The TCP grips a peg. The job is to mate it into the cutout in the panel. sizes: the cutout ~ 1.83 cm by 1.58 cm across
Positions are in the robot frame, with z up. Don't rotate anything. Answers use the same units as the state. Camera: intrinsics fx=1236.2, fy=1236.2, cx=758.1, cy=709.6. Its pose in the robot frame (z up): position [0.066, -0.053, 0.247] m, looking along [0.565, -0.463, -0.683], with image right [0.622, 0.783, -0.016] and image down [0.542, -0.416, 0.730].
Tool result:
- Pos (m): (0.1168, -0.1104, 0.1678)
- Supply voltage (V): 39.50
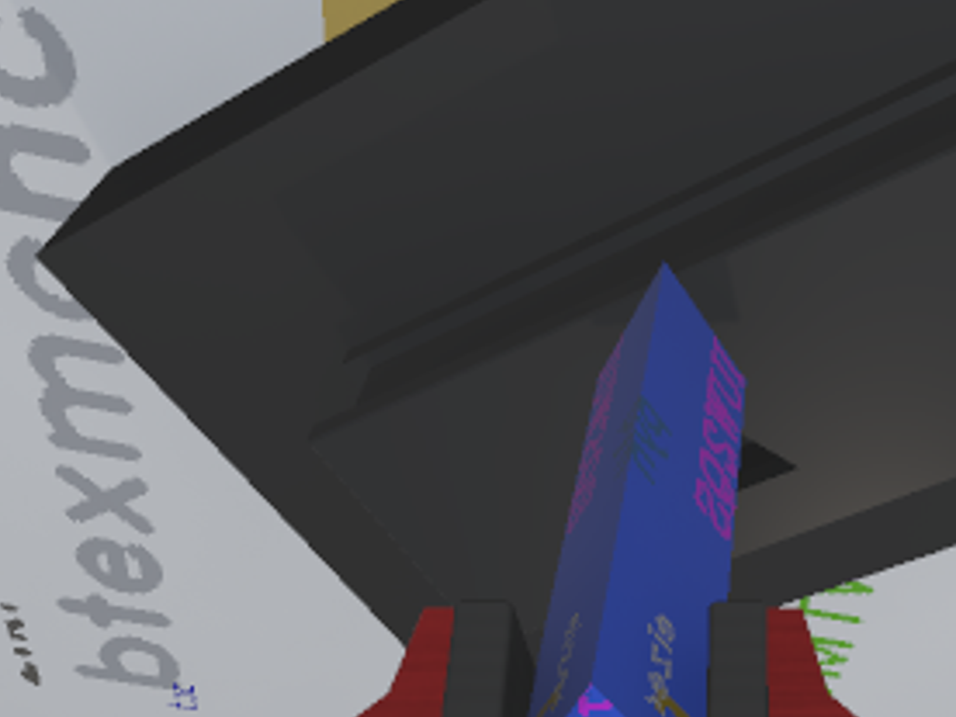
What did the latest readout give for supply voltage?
39.50 V

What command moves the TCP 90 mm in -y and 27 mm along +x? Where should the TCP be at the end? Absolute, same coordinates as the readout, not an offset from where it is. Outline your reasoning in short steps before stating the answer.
Now at (0.1168, -0.1104, 0.1678)
Move by (0.0270, -0.0900, 0.0000)
x: 0.1168 + 0.0270 = 0.1438
y: -0.1104 - 0.0900 = -0.2004
z: 0.1678 + 0.0000 = 0.1678
Answer: (0.1438, -0.2004, 0.1678)
